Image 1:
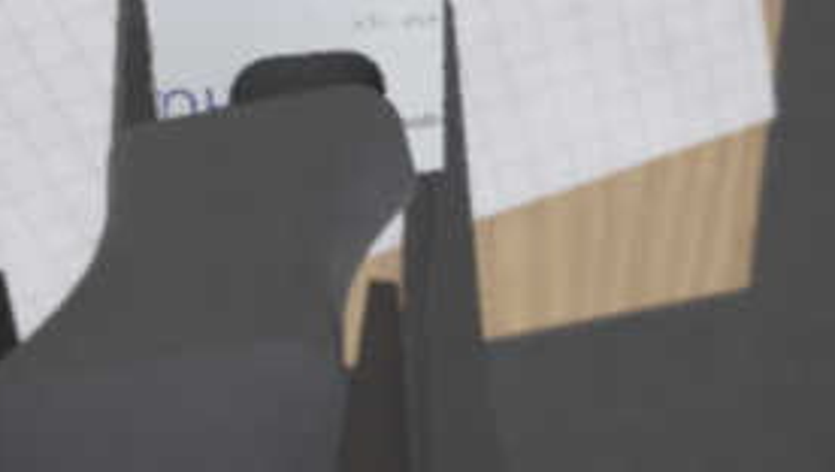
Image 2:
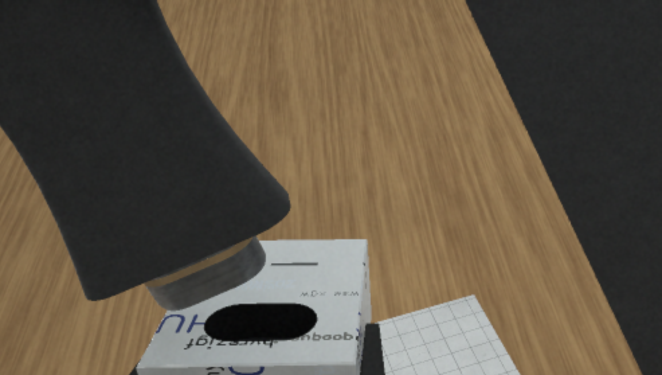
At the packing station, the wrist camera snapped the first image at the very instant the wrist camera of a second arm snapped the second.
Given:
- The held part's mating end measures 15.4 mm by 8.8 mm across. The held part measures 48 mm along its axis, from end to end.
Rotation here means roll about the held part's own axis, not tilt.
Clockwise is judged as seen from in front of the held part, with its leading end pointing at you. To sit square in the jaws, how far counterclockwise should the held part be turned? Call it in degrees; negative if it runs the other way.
13
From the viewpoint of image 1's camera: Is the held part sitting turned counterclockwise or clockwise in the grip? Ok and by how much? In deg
counterclockwise, 13°
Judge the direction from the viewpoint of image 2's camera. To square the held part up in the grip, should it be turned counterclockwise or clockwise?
clockwise
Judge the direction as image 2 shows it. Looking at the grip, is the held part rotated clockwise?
no
